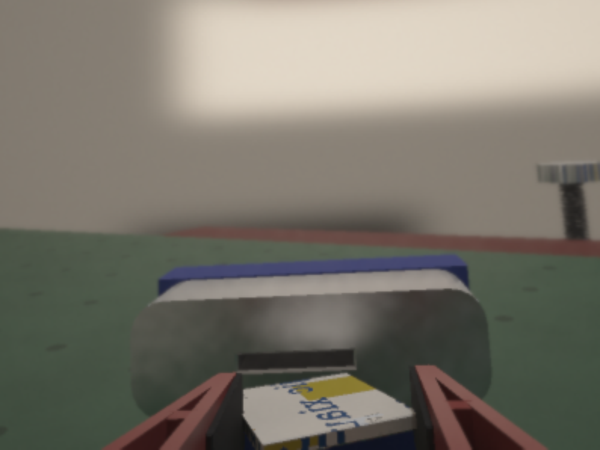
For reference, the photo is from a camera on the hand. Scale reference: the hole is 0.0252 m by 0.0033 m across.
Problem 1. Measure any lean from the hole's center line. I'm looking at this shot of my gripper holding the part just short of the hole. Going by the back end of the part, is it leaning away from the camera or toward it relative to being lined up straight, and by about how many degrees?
Toward the camera, 16°
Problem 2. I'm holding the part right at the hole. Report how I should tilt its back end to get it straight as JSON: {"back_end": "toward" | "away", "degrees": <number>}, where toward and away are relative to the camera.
{"back_end": "away", "degrees": 16}
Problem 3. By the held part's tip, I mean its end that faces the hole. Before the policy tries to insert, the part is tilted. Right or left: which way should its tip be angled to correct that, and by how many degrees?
Right, 17 degrees
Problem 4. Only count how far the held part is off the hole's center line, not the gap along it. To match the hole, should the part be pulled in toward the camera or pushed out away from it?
Pulled in
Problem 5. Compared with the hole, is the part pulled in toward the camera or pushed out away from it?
Pushed out
